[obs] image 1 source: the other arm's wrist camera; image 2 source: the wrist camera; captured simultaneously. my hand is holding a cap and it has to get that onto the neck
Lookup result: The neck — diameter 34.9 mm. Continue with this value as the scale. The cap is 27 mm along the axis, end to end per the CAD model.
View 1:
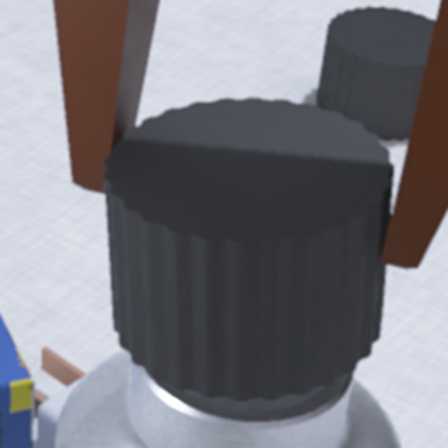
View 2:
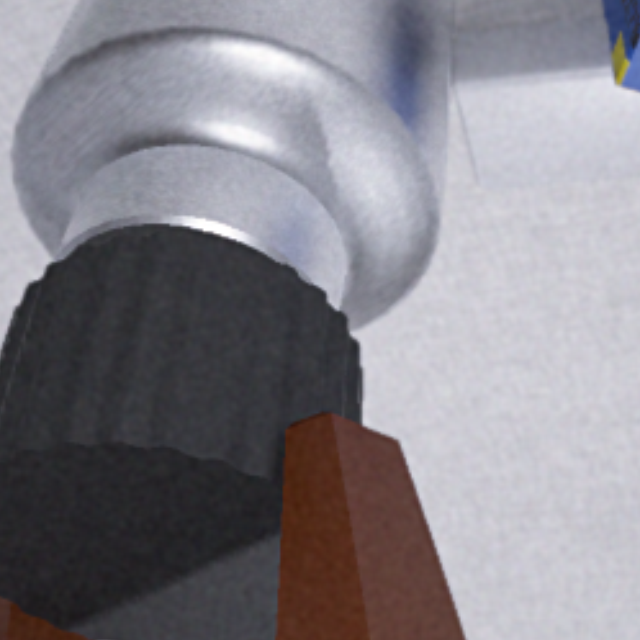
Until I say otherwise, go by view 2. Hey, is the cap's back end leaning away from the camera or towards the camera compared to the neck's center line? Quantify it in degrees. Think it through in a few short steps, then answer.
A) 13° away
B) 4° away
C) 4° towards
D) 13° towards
If it were straight, the cap would be seen about 54° from end-on
It's seen about 50° from end-on
Its back end leans 54 - 50 = 4° towards the camera, so its leading end points away from the camera
=> C

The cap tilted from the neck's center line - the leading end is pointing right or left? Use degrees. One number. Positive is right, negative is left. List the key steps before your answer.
Leading end at [184, 366]
20 mm back along its center line: [158, 509]
If it were straight, that would be at [143, 514]
The difference has a component of 12.8 px right
At about 9.51 px/mm, that's 12.8 / 9.51 = 1.3 mm
Its back end leans asin(1.3 / 20) = 4° that way, so its leading end points left
=> -4

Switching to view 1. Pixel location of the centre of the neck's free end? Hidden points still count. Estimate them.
[244, 348]

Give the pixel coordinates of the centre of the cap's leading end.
[246, 315]

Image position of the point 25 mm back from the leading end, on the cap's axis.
[248, 174]

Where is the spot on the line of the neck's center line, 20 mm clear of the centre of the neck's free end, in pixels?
[258, 244]

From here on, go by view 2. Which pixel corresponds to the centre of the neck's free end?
[187, 324]

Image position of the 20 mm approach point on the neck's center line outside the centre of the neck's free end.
[148, 464]

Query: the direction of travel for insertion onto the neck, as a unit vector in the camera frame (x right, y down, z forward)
[0.22, -0.82, 0.53]

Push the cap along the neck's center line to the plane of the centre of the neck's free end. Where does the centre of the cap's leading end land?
[195, 327]

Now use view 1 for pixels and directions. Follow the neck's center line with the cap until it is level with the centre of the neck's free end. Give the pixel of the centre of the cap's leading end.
[242, 344]
